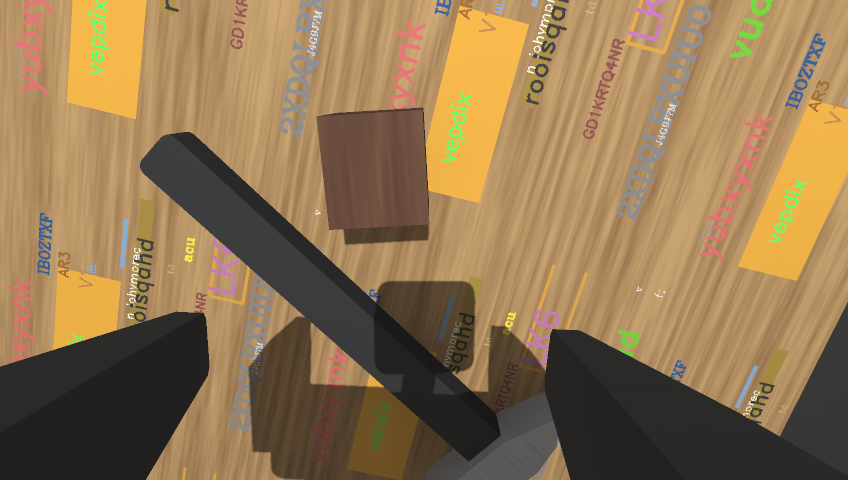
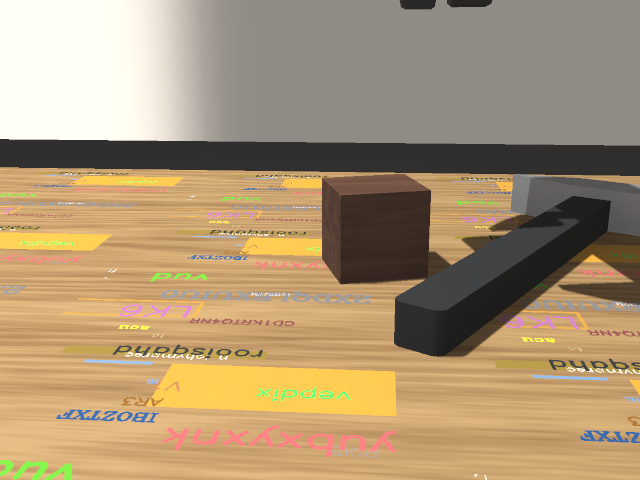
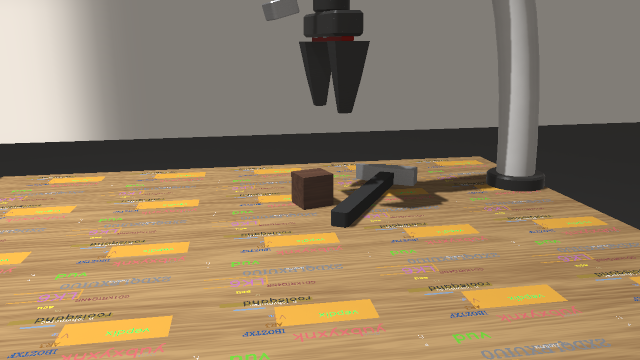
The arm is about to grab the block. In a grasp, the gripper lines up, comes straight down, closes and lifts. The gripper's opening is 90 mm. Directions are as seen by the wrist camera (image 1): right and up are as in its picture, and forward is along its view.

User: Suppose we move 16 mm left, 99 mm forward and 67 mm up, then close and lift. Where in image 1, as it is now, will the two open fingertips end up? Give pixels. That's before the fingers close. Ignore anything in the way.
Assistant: (263, 153) and (460, 163)

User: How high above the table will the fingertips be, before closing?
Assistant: 21 mm

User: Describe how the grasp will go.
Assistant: It's held firmly, and lifts cleanly.
